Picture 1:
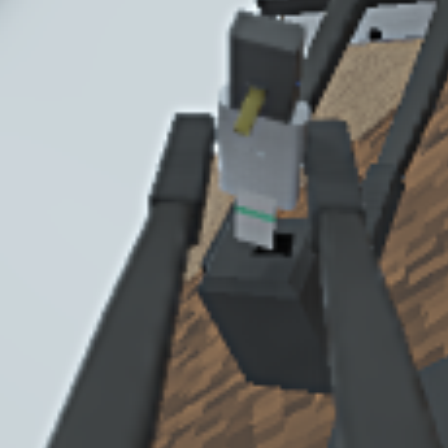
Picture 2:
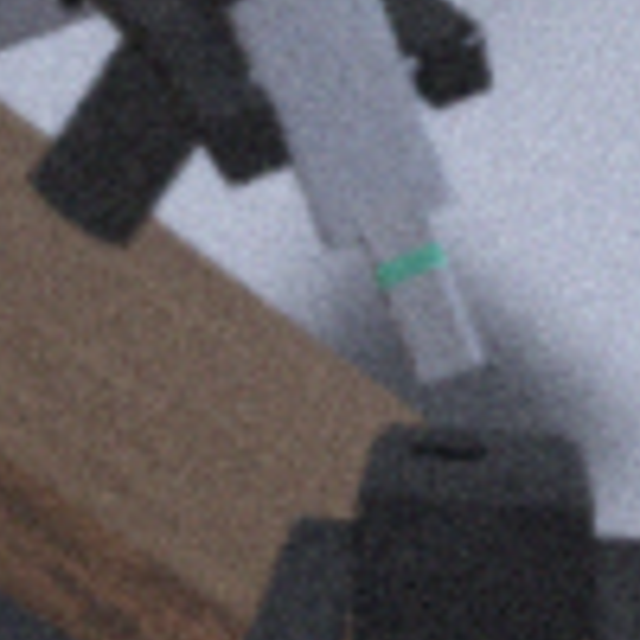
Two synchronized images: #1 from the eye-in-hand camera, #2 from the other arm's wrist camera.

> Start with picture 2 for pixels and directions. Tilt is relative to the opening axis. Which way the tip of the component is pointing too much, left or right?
It points too much to the right.
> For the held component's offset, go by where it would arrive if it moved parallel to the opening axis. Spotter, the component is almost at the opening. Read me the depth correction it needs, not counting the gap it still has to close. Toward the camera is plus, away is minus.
+4.2 mm
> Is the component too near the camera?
No
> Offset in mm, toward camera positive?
-4.2 mm
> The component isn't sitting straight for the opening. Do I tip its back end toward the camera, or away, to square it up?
Toward
